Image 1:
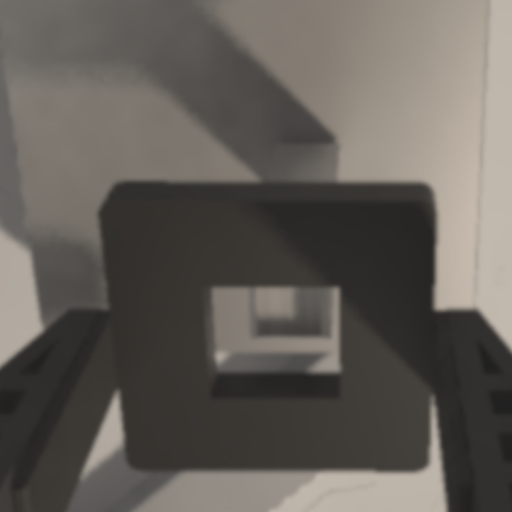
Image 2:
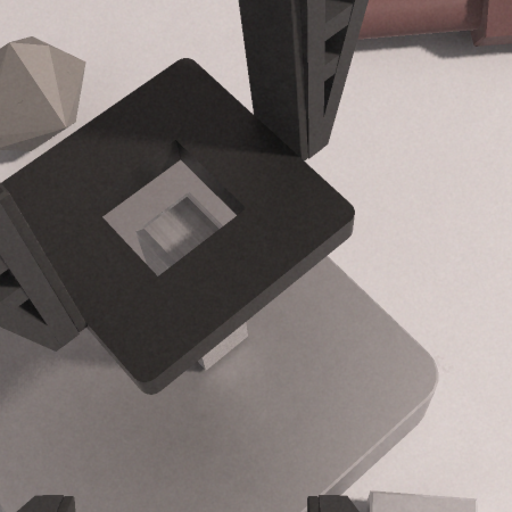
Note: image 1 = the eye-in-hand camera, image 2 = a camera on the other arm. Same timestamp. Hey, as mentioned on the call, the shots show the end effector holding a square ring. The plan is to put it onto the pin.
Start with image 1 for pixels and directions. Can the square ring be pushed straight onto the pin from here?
Yes. It's lined up and straight, so push it straight on.
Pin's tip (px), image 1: (289, 309)
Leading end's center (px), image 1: (277, 319)
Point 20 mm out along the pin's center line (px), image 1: (276, 400)
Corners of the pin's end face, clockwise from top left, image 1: (255, 281), (321, 281), (322, 337), (257, 336)
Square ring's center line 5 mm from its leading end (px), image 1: (273, 340)
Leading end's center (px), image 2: (172, 223)
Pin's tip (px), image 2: (183, 230)
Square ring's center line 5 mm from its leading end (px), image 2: (168, 208)
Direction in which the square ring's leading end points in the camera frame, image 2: [0.03, 0.42, 0.91]
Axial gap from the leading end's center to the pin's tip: 3.2 mm
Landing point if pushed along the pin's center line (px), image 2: (174, 233)
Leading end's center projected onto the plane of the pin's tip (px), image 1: (279, 306)
